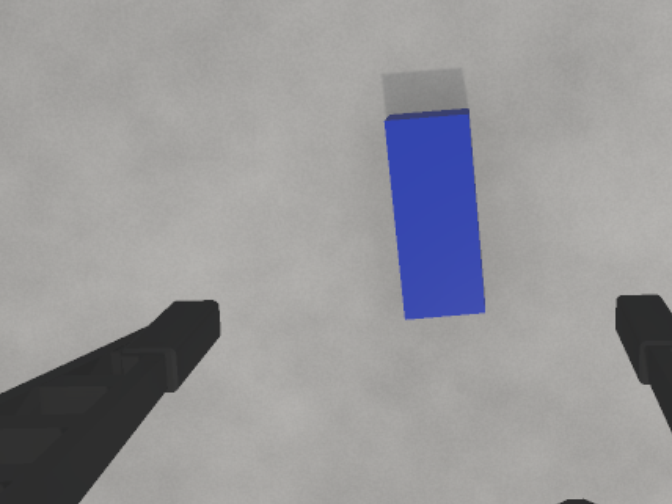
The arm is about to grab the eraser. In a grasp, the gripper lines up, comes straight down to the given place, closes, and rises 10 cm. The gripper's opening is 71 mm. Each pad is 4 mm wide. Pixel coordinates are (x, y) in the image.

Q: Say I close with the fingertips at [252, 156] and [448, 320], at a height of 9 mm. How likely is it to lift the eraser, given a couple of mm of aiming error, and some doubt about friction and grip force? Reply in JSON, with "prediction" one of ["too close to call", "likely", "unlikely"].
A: {"prediction": "unlikely"}
